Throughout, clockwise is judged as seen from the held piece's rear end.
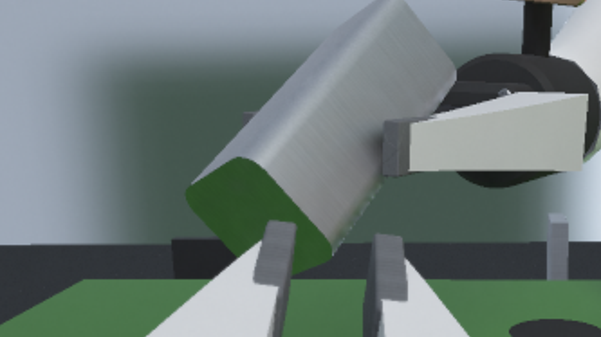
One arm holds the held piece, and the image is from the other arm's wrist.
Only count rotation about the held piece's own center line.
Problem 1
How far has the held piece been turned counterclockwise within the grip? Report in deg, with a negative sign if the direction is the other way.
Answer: -29
